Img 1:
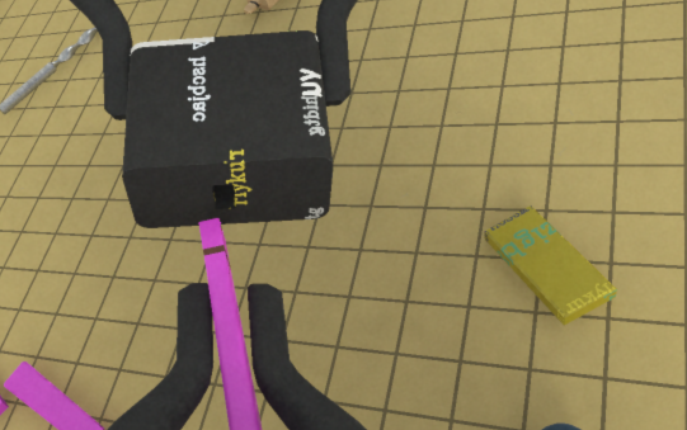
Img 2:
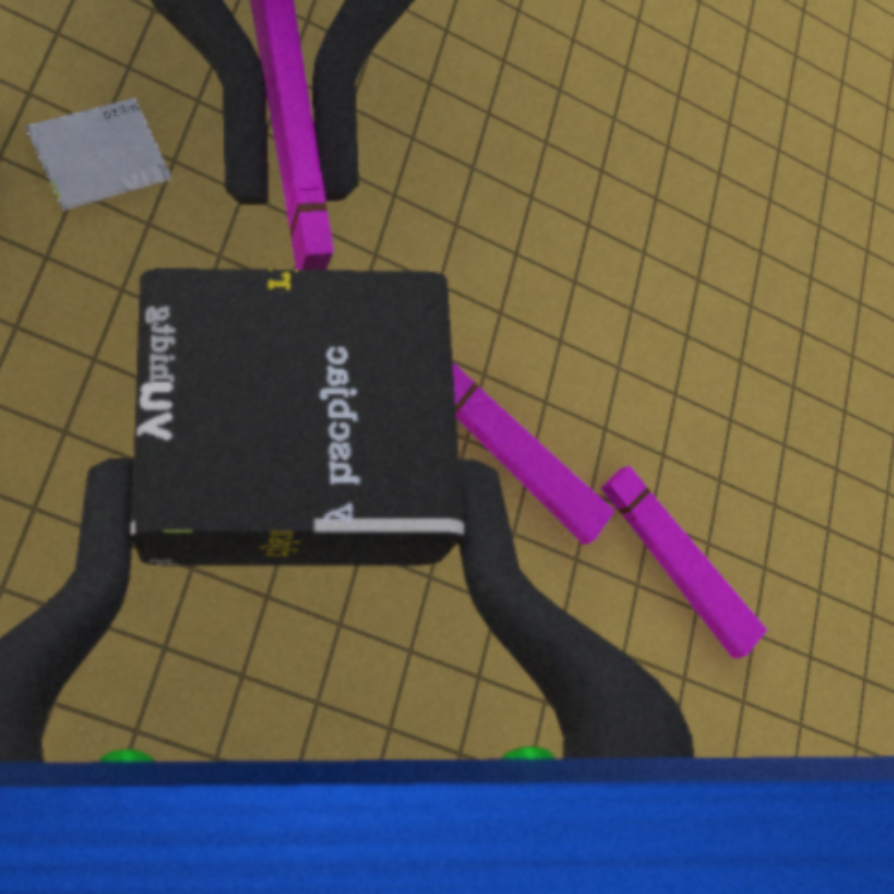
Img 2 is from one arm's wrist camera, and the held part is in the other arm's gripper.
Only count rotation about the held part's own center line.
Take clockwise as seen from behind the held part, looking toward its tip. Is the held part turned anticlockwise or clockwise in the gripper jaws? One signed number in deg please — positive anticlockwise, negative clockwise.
12
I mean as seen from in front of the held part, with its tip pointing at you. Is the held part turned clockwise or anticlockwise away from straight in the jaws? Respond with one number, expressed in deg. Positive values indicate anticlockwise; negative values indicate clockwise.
-12
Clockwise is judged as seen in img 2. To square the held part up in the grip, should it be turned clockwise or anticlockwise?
Anticlockwise
